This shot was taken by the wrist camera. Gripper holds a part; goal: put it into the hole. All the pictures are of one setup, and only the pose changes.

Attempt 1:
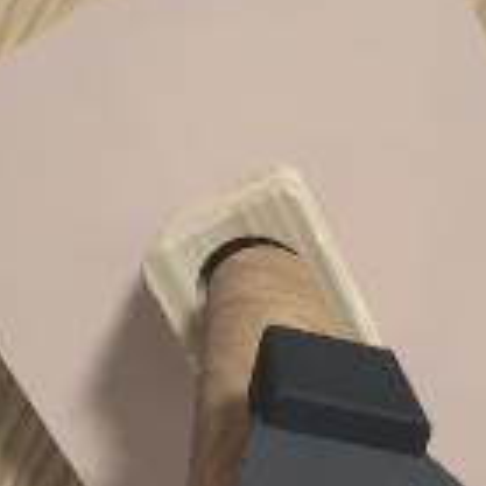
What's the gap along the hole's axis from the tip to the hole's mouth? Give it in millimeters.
Hard to tell from this far: roughly 0 to 13 mm. A closer look would help.

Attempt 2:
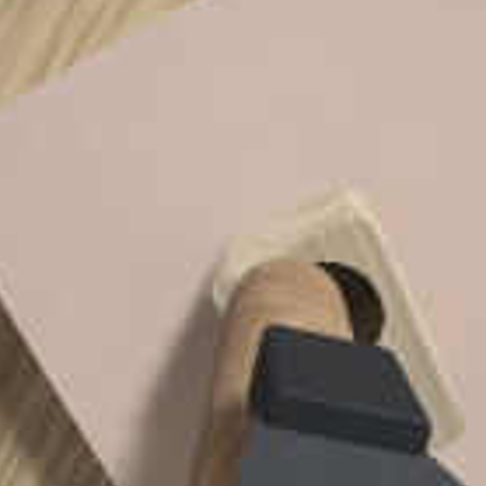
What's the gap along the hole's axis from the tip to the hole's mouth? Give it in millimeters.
Hard to tell from this far: roughly 0 to 8 mm. A closer look would help.

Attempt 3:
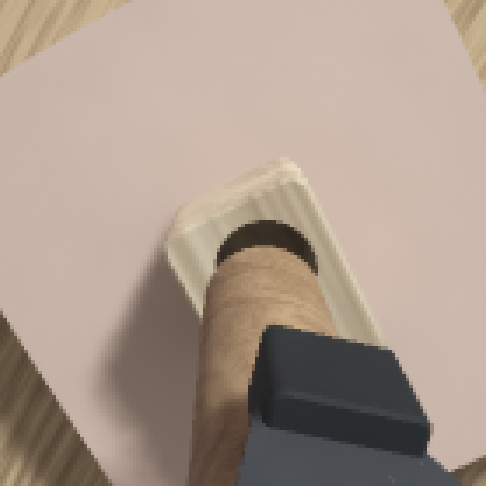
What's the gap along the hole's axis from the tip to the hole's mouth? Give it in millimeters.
Hard to tell when looking along the axis: roughly 15 to 37 mm. A side view would help.
